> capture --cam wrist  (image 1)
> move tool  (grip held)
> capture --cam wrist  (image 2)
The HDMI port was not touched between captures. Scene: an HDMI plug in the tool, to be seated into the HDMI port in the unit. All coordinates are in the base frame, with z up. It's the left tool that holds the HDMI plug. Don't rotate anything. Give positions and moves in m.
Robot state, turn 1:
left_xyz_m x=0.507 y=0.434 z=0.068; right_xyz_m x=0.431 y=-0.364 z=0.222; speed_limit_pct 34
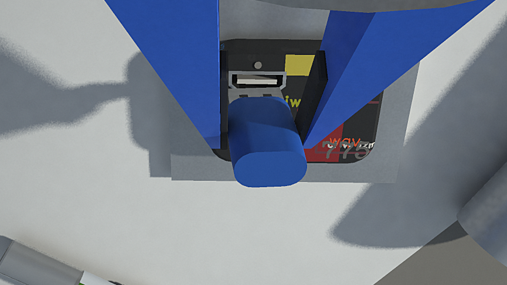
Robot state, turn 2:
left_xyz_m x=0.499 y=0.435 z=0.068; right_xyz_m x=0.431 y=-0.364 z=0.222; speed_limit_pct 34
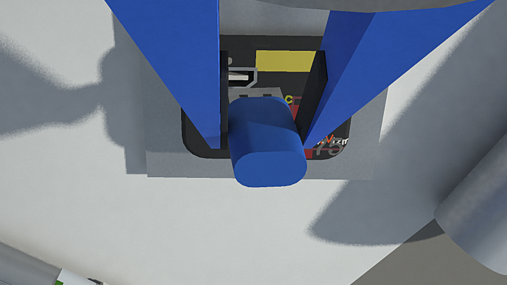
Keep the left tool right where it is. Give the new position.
x=0.499 y=0.435 z=0.068
